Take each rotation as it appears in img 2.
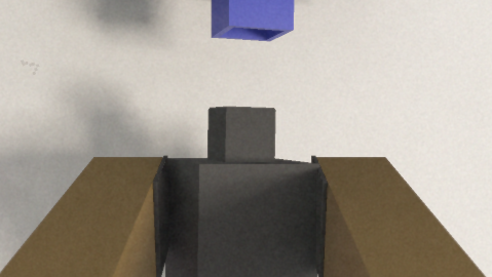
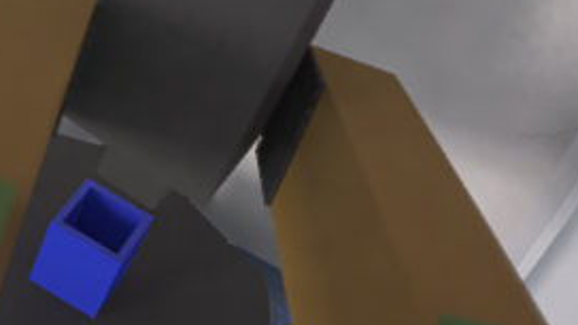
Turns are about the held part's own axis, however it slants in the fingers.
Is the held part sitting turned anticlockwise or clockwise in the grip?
clockwise
